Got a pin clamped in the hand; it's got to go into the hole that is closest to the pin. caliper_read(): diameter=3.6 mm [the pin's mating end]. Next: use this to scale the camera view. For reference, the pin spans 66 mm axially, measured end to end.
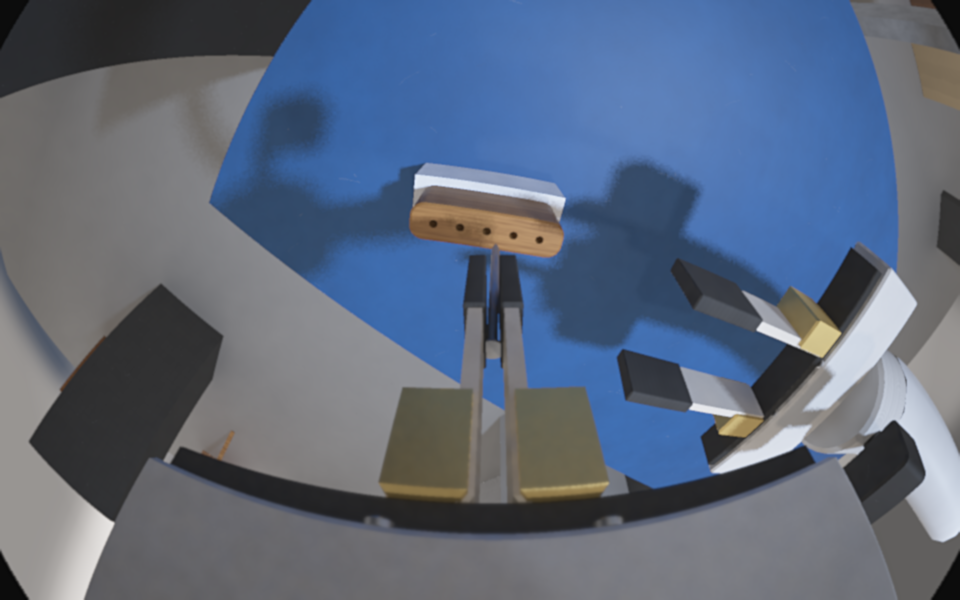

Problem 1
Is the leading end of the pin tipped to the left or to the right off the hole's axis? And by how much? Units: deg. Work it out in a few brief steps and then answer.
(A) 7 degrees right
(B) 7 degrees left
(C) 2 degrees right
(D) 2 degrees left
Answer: Leading end at (495, 243)
50 mm back along its center line: (493, 315)
If it were straight, that would be at (497, 308)
The difference has a component of 4.7 px to the left
At about 3.02 px/mm, that's 4.7 / 3.02 = 1.6 mm
Its back end leans asin(1.6 / 50) = 2° that way, so its leading end points to the right
So: C
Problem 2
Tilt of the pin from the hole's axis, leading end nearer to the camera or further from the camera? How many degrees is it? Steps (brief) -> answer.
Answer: If it were straight, the pin would be seen about 25° from end-on
It's seen about 28° from end-on
Its back end leans 28 - 25 = 3° further from the camera, so its leading end points nearer to the camera
So: 3 degrees nearer
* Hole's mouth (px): (486, 231)
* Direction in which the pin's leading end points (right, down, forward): [0.06, -0.61, 0.79]
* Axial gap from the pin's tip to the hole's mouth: 11.7 mm
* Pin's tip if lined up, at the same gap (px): (486, 241)
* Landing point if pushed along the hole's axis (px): (495, 233)
